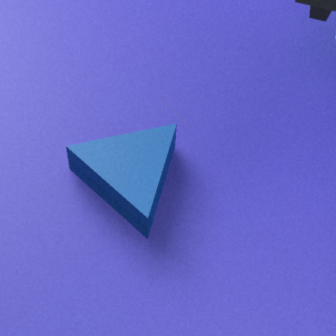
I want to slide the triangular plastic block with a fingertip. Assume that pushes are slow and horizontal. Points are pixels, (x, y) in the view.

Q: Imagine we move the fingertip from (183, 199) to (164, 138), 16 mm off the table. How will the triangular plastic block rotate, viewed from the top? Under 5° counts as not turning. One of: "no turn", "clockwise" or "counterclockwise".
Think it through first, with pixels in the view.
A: In the view, it goes mostly up.
The center of mass is at (130, 172). Projected to the push's height, it's at (130, 166).
The push's line passes right of the center of mass.
Pushing up, right of the center of mass, turns it counterclockwise.
Answer: counterclockwise
